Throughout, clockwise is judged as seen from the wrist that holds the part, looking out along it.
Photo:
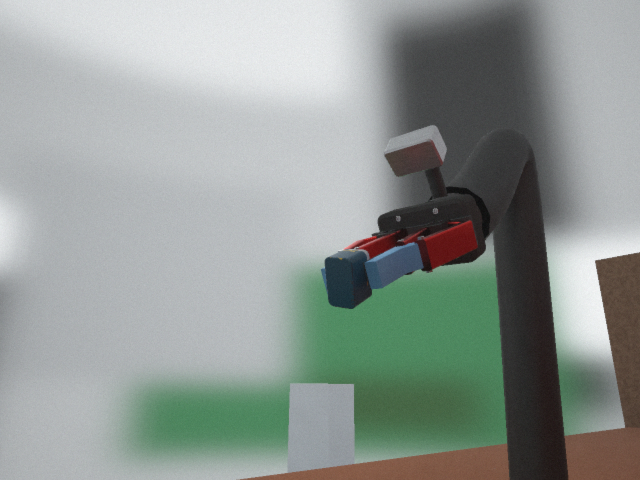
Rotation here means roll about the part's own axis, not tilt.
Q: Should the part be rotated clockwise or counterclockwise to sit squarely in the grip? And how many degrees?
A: clockwise, 12°
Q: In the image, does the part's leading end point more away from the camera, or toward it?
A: toward
